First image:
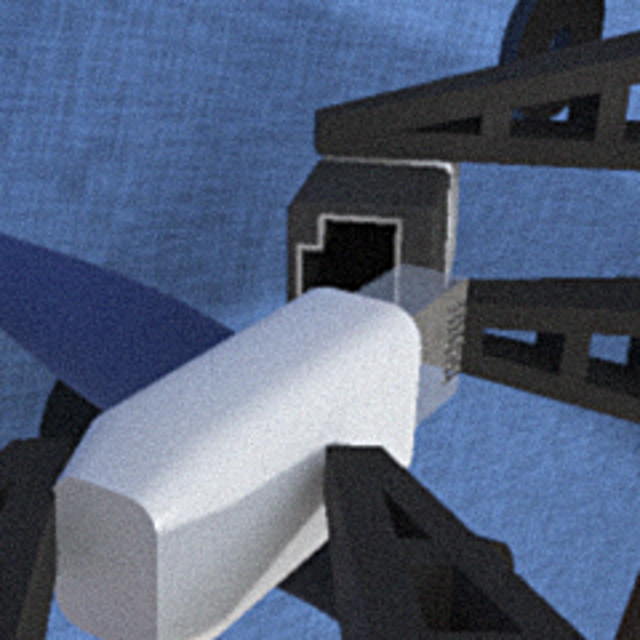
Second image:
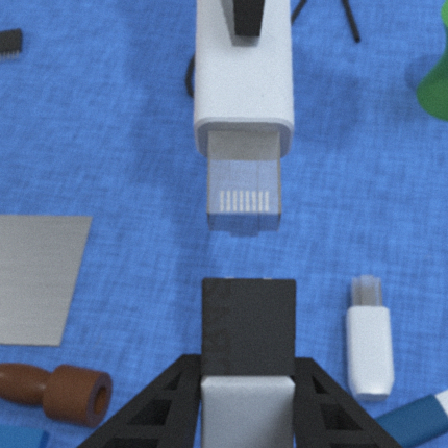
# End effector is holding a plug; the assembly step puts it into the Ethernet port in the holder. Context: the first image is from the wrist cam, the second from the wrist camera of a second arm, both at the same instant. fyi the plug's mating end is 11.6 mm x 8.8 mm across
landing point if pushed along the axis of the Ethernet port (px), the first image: [440, 294]
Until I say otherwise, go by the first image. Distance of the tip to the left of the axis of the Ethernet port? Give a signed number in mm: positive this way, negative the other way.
-8.3
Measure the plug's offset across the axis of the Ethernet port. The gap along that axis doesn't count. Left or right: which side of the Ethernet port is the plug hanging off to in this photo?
right
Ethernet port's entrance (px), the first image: [358, 279]
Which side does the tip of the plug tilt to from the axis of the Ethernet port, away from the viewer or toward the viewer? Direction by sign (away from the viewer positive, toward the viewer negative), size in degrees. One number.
-6
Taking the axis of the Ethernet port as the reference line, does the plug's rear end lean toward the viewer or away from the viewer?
away
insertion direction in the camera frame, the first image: [0.24, -0.37, 0.90]
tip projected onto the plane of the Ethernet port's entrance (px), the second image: [243, 278]
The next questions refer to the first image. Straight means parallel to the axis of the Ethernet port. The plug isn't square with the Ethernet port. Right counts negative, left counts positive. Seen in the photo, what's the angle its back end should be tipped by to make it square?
-19°
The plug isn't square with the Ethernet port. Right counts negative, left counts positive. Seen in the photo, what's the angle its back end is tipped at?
19°
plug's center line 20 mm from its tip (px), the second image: [243, 117]
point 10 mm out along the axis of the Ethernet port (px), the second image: [248, 221]
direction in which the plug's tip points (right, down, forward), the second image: [0.01, 0.96, -0.29]
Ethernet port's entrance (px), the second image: [247, 278]
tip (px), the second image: [244, 223]
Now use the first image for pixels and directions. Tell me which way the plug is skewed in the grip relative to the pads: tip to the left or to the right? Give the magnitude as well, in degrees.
right, 34°
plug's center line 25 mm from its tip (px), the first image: [298, 424]
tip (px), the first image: [431, 326]
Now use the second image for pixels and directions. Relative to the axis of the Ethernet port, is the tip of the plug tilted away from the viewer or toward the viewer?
toward
